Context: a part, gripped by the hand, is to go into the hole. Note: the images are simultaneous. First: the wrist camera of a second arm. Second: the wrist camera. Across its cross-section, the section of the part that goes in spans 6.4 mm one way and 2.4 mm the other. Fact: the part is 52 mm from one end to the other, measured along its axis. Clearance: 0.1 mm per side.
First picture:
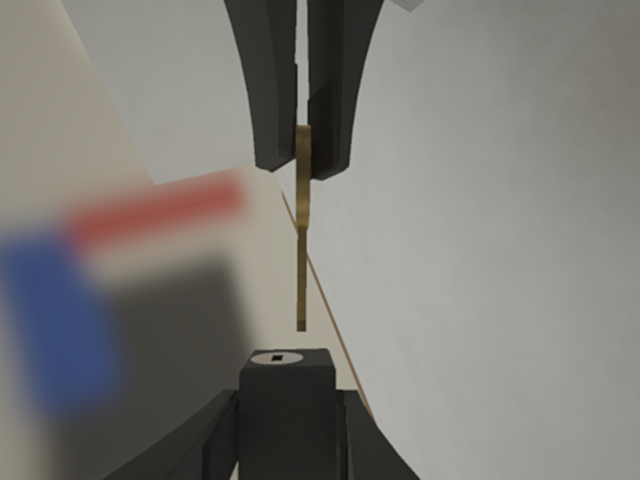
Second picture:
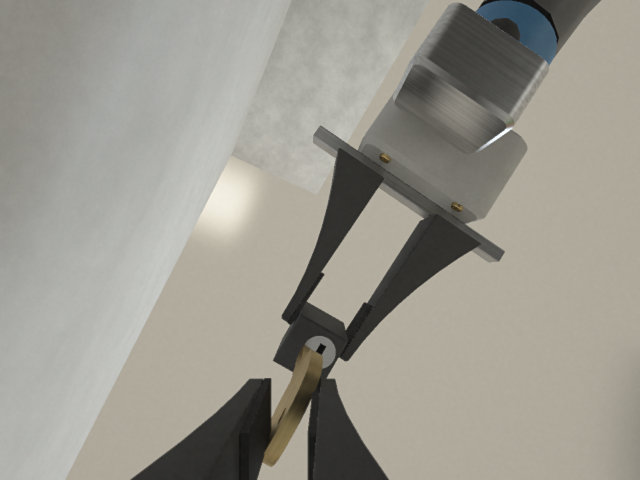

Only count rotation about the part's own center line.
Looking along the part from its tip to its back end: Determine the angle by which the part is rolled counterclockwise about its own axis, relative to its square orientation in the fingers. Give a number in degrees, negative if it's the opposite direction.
29
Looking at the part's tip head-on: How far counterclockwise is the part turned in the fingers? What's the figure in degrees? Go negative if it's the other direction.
29
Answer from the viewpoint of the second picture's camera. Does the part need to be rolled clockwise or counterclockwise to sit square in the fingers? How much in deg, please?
counterclockwise, 29 degrees
